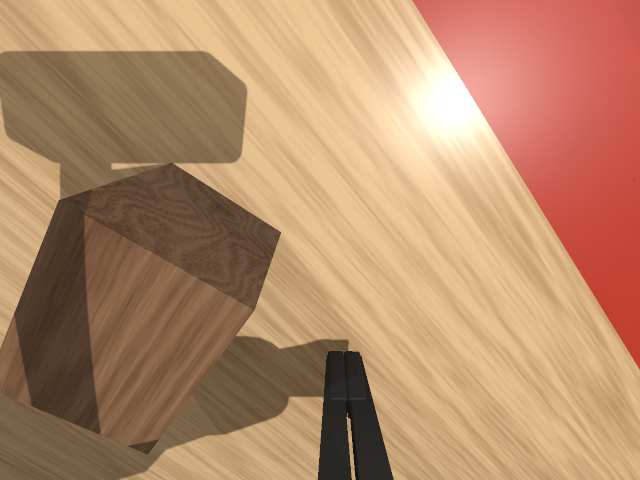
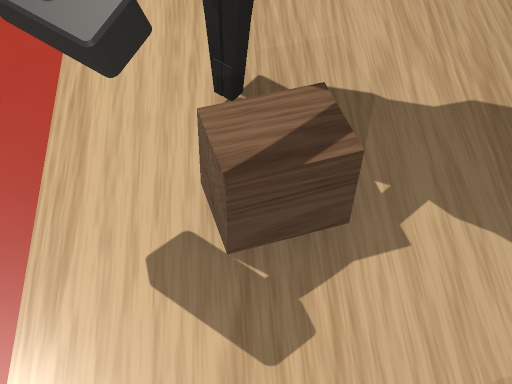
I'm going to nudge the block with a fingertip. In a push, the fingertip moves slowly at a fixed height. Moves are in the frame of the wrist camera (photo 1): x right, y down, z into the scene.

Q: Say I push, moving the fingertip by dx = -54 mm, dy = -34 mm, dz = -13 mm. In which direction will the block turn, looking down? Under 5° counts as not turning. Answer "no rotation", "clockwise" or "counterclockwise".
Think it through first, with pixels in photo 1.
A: The push goes from [343, 359] to [217, 290].
In photo 1, it goes mostly left.
The center of mass is at [160, 295]. Projected to the push's height, it's at [182, 270].
The push's line passes through the center of mass.
Pushing left, through the center of mass, slides it with almost no turn.
Answer: no rotation
